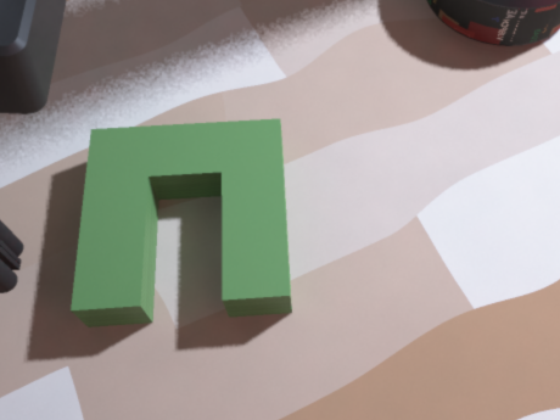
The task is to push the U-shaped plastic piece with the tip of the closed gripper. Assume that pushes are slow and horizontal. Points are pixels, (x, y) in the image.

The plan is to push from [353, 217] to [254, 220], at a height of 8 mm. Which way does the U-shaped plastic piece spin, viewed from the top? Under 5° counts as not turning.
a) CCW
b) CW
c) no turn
c
